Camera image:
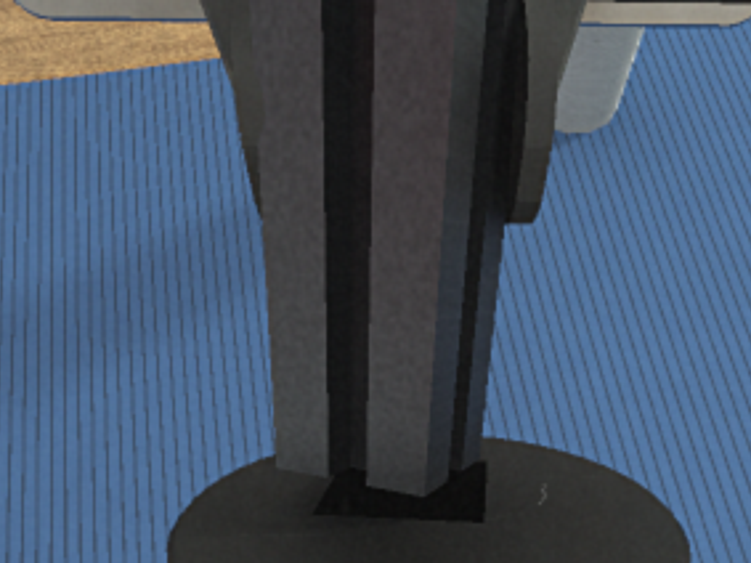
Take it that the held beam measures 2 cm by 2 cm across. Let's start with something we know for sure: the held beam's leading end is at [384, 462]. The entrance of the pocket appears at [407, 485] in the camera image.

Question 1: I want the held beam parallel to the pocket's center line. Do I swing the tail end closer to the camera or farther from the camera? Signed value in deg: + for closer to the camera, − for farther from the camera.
+5

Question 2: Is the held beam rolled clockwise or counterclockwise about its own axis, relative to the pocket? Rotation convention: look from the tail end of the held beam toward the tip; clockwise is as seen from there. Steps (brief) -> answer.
Across its tip, its midline runs from [318, 450] to [454, 475]
Matched to the pocket, that would run from [309, 456] to [459, 469]
So it's rolled about 17° clockwise
Answer: Clockwise

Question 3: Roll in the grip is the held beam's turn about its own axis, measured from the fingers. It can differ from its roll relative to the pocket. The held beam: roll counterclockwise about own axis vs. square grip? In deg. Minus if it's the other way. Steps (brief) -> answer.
Across its tip, its midline runs from [318, 450] to [454, 475]
Square in the fingers, that would run from [307, 458] to [459, 467]
So it's rolled about 25° clockwise
Answer: -25

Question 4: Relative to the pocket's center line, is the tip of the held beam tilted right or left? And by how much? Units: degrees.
Left, 3 degrees

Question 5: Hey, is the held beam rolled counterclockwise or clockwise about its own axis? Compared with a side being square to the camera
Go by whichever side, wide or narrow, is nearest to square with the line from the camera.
Clockwise
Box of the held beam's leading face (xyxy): [276, 436, 479, 496]
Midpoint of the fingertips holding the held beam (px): [398, 175]
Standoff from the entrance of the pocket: 2.2 mm
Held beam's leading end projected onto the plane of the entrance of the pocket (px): [384, 479]
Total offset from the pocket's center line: 3.8 mm
